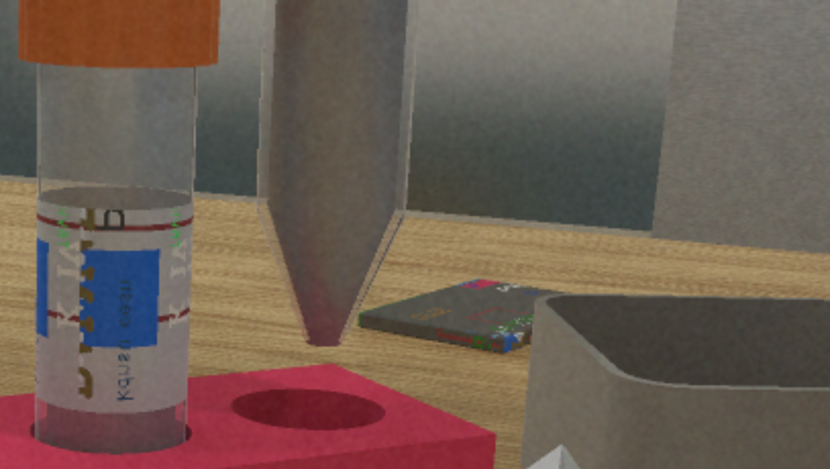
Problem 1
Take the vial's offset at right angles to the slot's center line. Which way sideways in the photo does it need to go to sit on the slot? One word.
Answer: left

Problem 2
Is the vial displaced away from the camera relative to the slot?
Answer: No

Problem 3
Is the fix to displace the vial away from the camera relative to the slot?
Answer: Yes
